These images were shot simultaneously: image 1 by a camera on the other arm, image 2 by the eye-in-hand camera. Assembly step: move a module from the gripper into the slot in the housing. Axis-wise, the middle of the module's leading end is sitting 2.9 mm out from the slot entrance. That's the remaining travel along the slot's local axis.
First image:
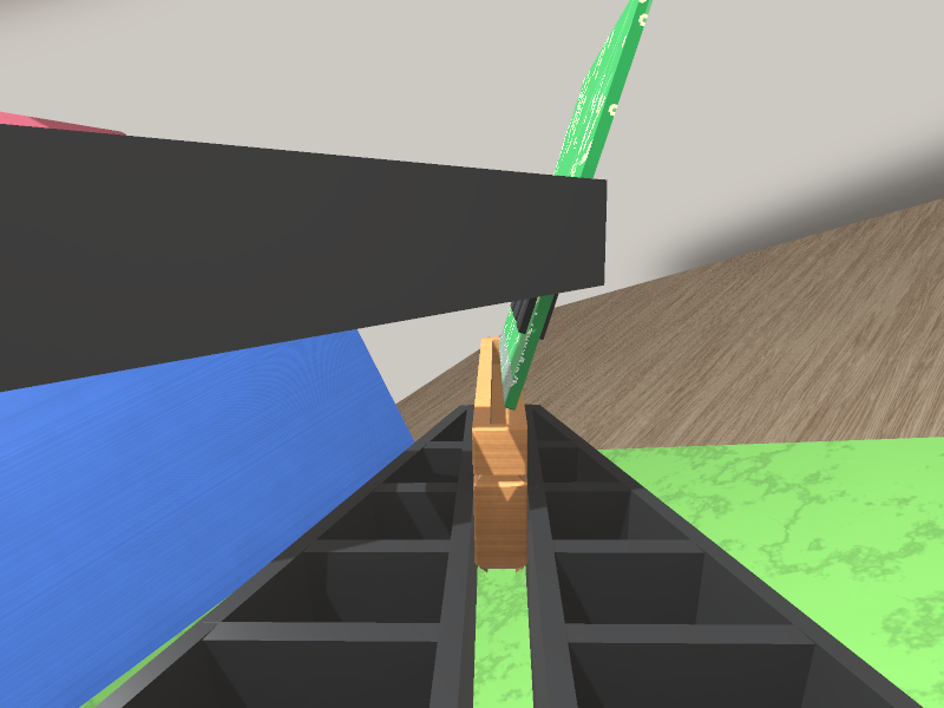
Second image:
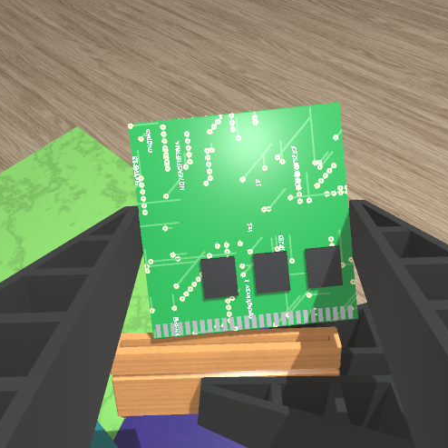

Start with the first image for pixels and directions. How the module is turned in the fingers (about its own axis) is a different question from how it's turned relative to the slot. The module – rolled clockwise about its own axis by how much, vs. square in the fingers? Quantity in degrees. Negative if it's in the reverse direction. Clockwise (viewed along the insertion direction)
1
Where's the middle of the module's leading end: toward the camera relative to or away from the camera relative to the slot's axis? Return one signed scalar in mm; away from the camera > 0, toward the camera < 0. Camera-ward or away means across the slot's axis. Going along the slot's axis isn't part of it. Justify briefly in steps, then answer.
The first image: leading end at [504, 369], slot at [499, 372]
The second image: leading end at [255, 328], slot at [225, 340]
Let g be the gap along the axis, d the offset away from the first image's camera, and s the offset to the right in the first image
s ≈ 1.0 mm
In the first image it looks 0.5 mm out along the axis: 0.96 g + 0.27 d = 0.5
In the second image it looks 8.5 mm across the axis (right is positive): -1.0 d + 0.07 s = 8.5
Solving: g = 2.9 mm, d = -8.4 mm
Answer: -8.4
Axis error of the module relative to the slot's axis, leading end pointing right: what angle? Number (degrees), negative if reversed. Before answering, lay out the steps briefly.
Leading end at [504, 369]
50 mm back along its center line: [597, 86]
If it were straight, that would be at [501, 67]
The difference has a component of 97.8 px right
At about 6.18 px/mm, that's 97.8 / 6.18 = 15.8 mm
Its back end leans asin(15.8 / 50) = 18° that way, so its leading end points left
Answer: -18
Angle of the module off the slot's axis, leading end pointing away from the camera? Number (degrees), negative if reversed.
-5
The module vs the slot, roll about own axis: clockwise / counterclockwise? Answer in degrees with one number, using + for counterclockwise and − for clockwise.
0
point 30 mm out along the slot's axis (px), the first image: [497, 213]
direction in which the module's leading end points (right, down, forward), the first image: [-0.30, 0.94, 0.17]
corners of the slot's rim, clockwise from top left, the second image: [121, 339], [328, 333], [330, 340], [118, 347]
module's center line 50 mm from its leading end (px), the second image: [236, 144]
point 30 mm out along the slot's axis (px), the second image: [220, 244]
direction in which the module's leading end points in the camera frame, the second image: [0.10, 0.99, 0.07]
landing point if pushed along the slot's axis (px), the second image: [255, 336]
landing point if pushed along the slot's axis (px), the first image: [504, 384]
